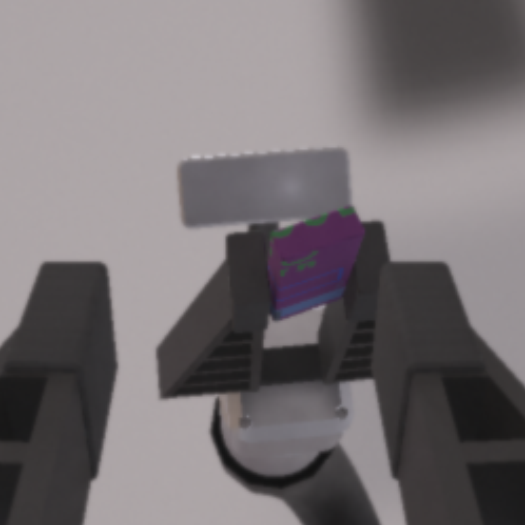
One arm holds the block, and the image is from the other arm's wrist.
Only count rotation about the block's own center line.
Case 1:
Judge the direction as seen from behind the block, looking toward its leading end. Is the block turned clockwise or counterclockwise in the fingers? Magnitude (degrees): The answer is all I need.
15° clockwise

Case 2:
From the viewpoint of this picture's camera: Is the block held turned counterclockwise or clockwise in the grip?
Counterclockwise

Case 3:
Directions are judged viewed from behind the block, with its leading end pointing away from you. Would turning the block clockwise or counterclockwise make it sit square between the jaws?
Counterclockwise

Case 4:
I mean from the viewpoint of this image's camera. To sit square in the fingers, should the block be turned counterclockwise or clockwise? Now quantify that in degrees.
15° clockwise
